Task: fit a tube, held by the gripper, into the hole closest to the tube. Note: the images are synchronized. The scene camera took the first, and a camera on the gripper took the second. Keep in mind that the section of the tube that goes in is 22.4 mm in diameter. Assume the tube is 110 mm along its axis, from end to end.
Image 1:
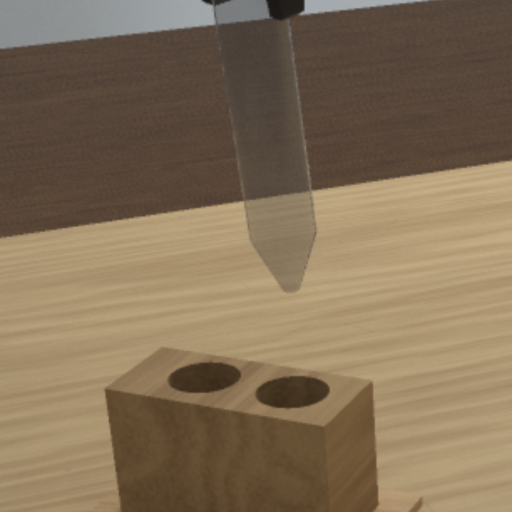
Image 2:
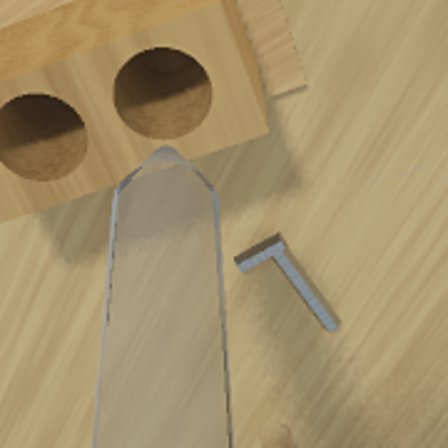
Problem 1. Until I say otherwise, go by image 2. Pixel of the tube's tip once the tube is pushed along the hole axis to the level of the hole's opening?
[169, 89]

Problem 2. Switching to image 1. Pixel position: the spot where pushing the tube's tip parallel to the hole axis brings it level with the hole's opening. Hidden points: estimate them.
[298, 391]

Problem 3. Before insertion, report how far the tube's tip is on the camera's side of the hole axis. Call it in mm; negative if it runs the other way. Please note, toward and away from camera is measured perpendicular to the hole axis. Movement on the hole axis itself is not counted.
+0.4

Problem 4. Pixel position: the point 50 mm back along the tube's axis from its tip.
[270, 149]

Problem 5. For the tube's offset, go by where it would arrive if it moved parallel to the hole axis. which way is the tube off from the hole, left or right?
right

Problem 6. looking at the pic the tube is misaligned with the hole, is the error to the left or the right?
to the right

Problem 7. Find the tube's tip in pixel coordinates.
[291, 289]

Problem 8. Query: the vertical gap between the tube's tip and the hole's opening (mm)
38.2 mm

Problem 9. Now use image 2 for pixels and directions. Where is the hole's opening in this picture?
[162, 94]

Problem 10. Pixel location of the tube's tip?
[166, 156]

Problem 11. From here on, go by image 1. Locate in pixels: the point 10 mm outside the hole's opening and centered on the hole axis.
[290, 365]

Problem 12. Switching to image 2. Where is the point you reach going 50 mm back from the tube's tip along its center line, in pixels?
[164, 299]

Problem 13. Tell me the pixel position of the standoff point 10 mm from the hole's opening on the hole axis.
[161, 110]

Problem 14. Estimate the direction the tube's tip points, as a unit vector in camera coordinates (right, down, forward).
[0.00, -0.59, 0.81]

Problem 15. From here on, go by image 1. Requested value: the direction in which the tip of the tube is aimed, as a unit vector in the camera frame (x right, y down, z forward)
[0.08, 0.84, 0.53]

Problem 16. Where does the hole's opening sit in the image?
[292, 391]

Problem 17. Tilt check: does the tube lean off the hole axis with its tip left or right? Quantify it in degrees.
Right, 4 deg

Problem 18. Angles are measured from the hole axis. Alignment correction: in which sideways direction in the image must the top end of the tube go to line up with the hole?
Right

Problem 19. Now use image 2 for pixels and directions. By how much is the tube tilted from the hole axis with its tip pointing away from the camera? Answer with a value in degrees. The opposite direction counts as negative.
-5
